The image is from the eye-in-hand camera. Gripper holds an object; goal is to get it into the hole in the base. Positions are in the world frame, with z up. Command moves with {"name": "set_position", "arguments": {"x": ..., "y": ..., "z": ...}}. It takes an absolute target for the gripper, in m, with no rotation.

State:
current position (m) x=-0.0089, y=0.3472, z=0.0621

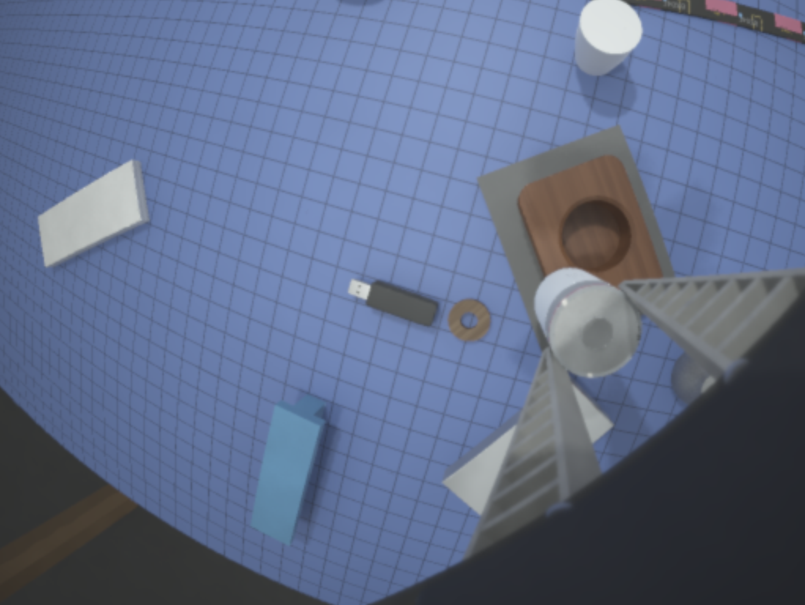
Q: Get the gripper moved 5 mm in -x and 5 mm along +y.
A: {"name": "set_position", "arguments": {"x": -0.0139, "y": 0.3522, "z": 0.0621}}
